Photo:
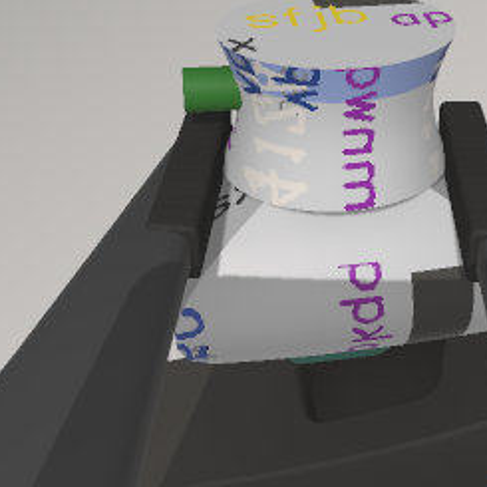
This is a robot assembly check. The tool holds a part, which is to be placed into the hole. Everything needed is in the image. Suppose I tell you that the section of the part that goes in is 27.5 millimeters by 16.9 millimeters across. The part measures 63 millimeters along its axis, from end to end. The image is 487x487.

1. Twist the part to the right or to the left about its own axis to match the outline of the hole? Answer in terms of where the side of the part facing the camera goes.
left
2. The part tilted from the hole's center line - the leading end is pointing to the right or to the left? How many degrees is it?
left, 21°
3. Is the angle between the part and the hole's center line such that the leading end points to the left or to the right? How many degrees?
left, 21°
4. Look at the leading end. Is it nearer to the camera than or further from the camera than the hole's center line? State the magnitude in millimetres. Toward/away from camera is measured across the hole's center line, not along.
nearer, 2.7 mm
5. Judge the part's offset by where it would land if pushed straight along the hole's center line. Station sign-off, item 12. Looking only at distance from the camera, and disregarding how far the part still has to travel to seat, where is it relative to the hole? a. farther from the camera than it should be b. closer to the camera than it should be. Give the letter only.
b
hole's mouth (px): (370, 371)
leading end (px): (333, 336)
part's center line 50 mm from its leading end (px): (335, 100)
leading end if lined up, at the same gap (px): (342, 321)
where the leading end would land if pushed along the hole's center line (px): (361, 386)
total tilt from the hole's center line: 22°
